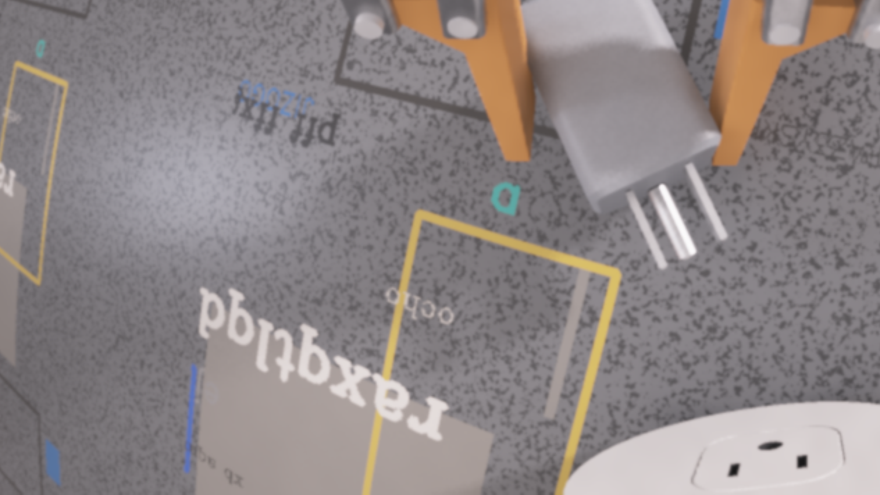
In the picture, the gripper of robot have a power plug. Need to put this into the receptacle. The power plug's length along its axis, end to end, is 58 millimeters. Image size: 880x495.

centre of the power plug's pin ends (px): (691, 256)
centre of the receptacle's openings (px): (769, 456)
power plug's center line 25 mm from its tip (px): (639, 146)
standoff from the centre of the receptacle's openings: 40.5 mm
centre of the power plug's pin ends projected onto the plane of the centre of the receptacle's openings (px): (720, 446)
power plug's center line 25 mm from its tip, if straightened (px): (671, 134)
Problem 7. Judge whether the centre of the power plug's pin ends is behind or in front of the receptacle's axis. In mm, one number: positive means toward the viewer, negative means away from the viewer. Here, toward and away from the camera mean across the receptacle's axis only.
-10.6
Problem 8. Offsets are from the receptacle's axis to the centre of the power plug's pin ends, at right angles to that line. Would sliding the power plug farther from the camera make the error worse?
Yes
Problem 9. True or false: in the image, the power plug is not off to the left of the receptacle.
False
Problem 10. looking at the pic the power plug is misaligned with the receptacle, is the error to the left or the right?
to the left
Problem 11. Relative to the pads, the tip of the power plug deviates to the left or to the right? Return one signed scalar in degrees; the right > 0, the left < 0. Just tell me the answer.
26
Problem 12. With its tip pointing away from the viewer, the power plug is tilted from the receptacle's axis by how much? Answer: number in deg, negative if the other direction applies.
-4
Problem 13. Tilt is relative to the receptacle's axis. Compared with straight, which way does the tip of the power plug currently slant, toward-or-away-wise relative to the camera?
Toward the camera
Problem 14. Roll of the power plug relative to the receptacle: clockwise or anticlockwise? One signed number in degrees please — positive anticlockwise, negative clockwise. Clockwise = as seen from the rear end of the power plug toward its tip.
14
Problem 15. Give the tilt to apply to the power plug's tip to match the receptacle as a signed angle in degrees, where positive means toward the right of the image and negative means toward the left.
-16°
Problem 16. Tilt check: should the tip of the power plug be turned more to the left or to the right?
left
